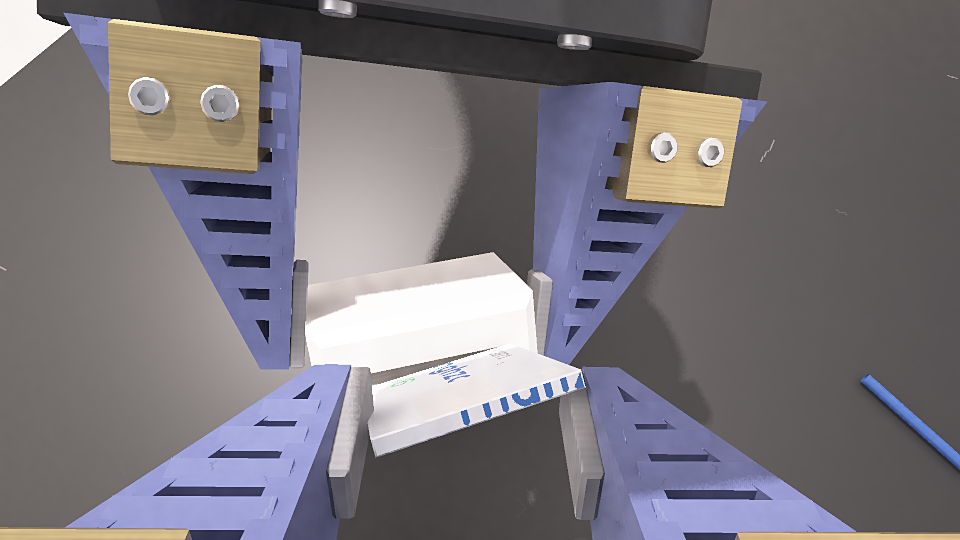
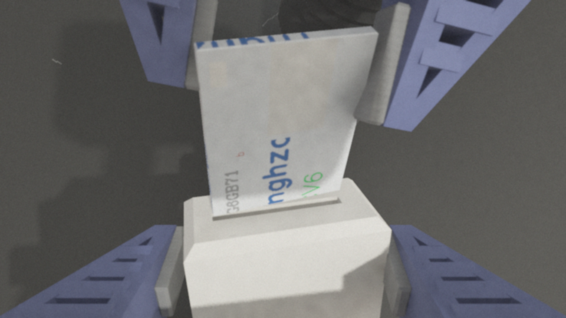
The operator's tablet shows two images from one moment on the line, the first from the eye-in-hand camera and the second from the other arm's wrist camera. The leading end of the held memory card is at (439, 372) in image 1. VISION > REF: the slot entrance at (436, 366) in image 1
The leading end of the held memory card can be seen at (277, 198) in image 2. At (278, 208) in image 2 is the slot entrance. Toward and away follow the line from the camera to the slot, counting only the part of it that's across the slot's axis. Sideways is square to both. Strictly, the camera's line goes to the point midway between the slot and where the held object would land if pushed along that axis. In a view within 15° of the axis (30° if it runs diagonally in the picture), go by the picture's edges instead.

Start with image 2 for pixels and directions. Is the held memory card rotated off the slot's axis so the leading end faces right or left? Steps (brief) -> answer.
Leading end at (277, 198)
30 mm back along its center line: (289, 51)
If it were straight, that would be at (273, 28)
The difference has a component of 14.6 px right
At about 7.15 px/mm, that's 14.6 / 7.15 = 2.0 mm
Its back end leans asin(2.0 / 30) = 4° that way, so its leading end points left
So: Left

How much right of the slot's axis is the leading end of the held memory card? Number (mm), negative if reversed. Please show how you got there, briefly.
Leading end at (277, 198), slot at (278, 208)
Gap along the axis ≈ 2.1 mm
Pushed straight in, it lands at (277, 208)
Its miss has a component of 0.2 px left
Scale that way ≈ 5.36 px/mm
Offset = 0.2 / 5.36 = 0.0 mm
So: 0.0

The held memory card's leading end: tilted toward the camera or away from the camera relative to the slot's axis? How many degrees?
18° away

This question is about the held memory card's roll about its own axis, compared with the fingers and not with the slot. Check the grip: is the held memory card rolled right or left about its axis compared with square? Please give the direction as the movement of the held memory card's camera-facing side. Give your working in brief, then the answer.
Across its leading end, its midline runs from (212, 212) to (337, 186)
Square in the fingers, that would run from (211, 197) to (342, 200)
So it's rolled about 16° right
So: Right

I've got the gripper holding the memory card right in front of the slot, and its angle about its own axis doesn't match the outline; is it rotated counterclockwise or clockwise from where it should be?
It's rotated 5° counterclockwise from where it should be.

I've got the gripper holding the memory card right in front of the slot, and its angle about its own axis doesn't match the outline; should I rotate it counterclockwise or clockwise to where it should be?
Rotate it 5° clockwise.
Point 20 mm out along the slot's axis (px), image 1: (466, 433)
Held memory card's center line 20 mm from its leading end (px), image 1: (462, 393)
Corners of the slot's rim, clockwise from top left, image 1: (357, 376), (509, 344), (510, 358), (360, 390)
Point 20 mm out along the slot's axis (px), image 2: (275, 105)
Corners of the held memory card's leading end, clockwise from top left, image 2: (211, 207), (335, 182), (339, 190), (213, 217)
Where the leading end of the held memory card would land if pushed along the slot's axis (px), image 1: (436, 366)

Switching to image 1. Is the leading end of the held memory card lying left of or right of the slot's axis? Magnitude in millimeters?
0.1 mm right

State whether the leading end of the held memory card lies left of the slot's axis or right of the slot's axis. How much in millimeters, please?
0.1 mm right
